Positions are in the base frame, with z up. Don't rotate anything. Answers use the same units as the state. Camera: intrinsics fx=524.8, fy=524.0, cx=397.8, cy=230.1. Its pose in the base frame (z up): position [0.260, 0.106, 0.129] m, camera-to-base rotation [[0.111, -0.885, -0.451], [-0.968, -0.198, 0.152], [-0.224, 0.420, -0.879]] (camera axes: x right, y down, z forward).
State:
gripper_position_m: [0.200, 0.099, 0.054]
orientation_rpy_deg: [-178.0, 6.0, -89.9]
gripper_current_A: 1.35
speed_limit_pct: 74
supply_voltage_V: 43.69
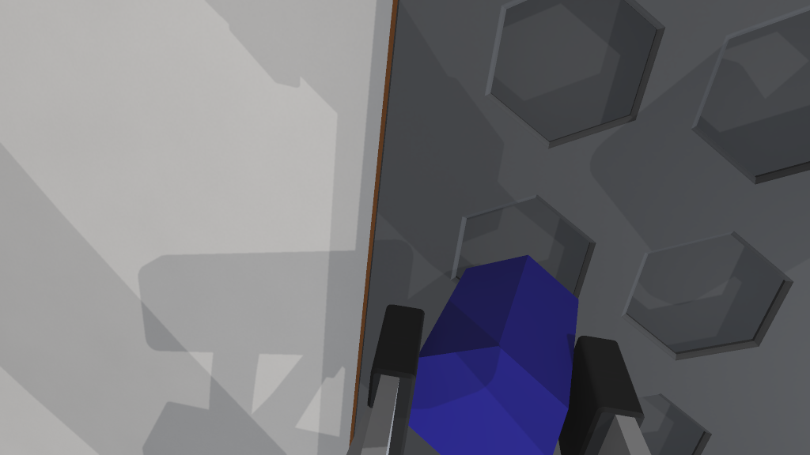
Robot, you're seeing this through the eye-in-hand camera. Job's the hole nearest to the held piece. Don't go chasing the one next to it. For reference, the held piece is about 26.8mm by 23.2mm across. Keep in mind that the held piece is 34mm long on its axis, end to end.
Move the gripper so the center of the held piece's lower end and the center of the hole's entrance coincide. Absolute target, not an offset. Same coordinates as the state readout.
[0.206, 0.099, 0.042]
